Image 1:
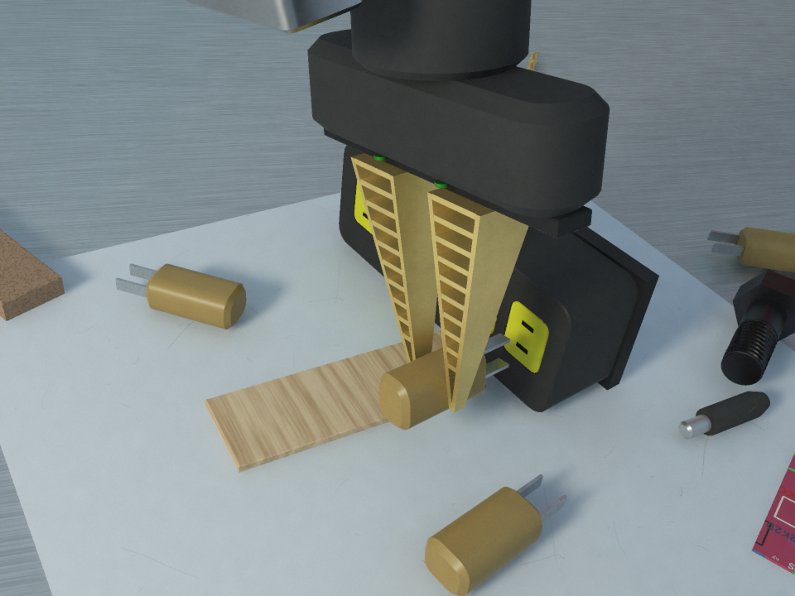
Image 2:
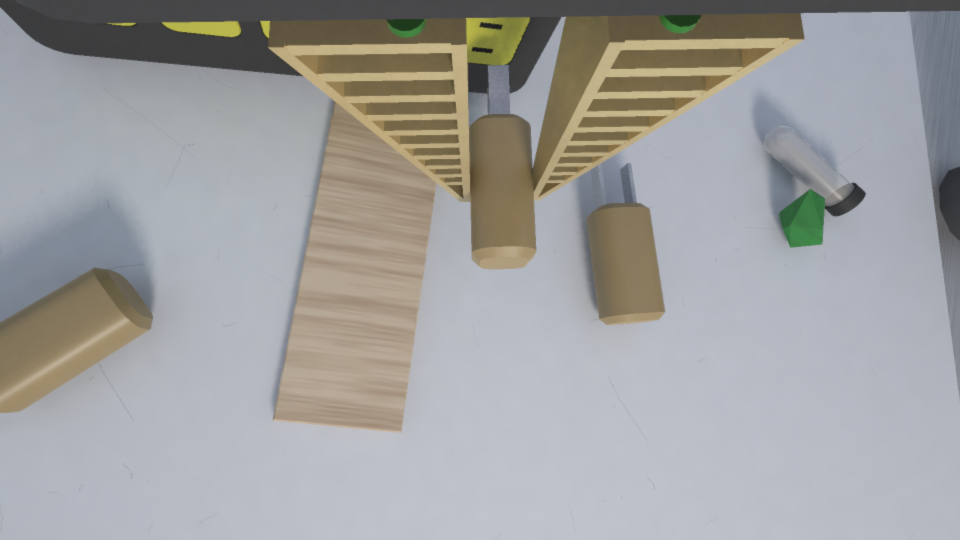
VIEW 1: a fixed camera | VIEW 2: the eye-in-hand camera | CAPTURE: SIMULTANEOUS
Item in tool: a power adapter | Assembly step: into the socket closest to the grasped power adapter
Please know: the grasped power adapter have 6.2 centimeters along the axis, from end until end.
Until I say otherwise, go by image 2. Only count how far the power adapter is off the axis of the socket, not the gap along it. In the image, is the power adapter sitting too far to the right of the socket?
Yes
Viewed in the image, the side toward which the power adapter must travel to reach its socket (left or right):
Left
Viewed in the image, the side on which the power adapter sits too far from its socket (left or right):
Right
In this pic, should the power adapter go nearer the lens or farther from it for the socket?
Farther
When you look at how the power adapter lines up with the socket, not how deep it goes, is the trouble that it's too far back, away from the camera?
No
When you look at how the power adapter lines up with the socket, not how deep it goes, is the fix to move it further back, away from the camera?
Yes
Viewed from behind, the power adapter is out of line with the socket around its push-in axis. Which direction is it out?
Counterclockwise
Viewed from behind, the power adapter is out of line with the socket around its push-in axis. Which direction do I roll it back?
Clockwise
